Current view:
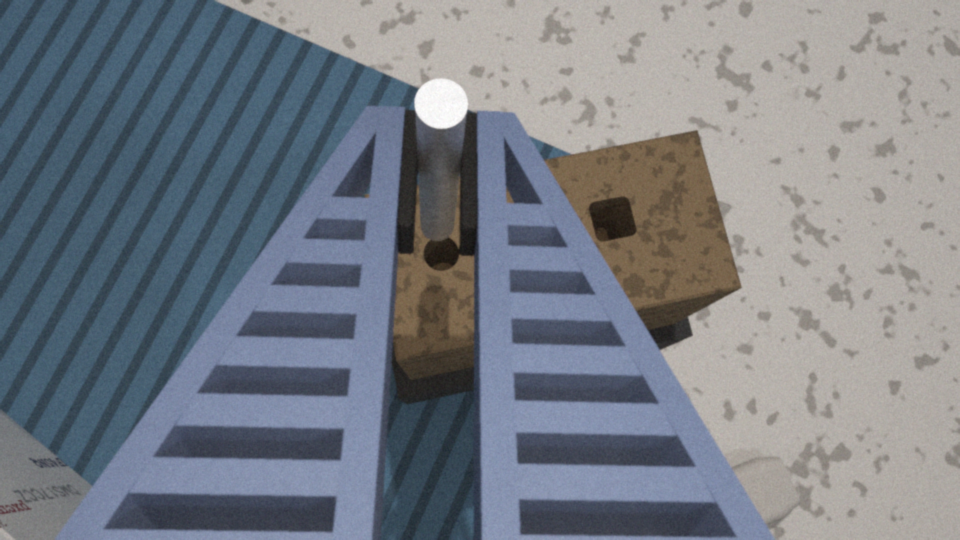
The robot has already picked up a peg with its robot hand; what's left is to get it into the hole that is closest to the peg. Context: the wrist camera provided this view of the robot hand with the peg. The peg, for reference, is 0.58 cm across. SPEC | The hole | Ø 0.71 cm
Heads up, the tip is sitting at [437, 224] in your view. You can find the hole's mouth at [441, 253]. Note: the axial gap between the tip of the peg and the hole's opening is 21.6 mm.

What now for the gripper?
It's lined up and straight, so push it straight in.
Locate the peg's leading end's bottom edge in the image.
[437, 241]
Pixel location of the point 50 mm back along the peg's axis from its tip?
[441, 107]
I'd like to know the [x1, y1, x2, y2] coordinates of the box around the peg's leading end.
[420, 208, 454, 241]
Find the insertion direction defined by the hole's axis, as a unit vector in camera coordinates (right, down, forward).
[-0.03, 0.21, 0.98]
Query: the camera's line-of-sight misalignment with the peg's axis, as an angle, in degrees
15°
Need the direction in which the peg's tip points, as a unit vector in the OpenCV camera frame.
[-0.06, 0.22, 0.97]
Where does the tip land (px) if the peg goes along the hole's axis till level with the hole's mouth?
[439, 252]
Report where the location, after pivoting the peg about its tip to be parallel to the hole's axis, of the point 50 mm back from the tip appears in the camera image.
[427, 111]
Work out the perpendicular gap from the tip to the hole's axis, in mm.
0.3 mm
